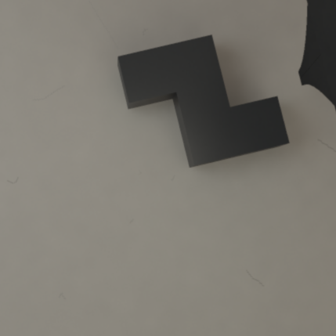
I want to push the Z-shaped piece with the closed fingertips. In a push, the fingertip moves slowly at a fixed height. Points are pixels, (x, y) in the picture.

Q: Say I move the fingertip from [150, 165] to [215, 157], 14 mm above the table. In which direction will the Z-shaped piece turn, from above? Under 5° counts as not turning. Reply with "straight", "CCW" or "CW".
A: CCW
